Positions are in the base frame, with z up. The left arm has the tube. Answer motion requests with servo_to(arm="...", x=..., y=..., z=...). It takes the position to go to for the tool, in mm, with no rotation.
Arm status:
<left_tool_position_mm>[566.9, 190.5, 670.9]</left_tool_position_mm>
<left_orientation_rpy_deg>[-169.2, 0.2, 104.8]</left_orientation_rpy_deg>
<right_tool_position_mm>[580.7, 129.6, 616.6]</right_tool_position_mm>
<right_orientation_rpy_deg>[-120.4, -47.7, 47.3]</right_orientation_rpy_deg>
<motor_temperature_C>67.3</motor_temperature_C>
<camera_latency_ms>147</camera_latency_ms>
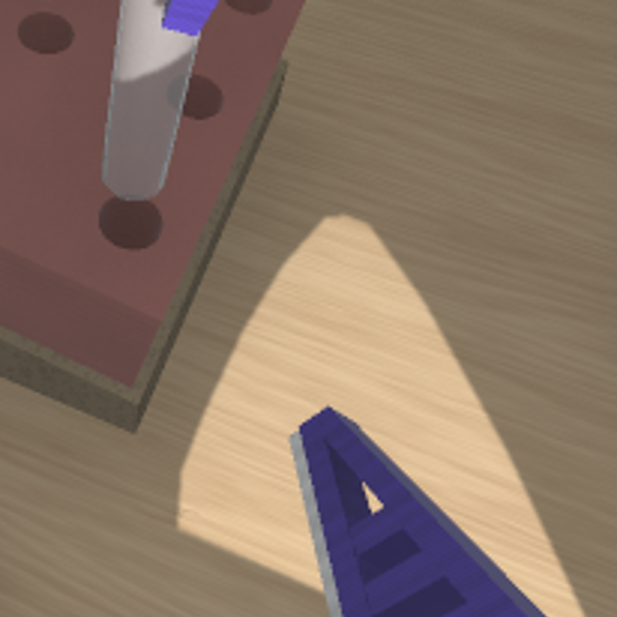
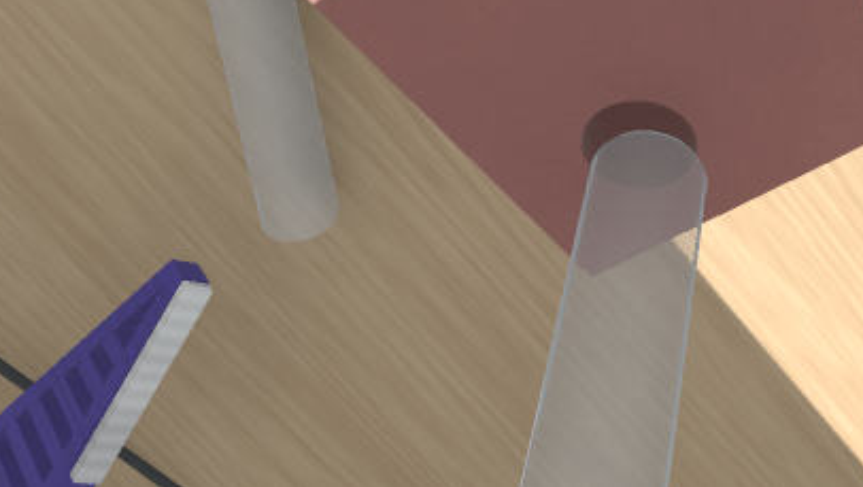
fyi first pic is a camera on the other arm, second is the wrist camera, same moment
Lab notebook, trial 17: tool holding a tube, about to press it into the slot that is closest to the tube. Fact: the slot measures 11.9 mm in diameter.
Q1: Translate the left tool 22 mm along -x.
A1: servo_to(arm="left", x=544.9, y=190.5, z=670.9)
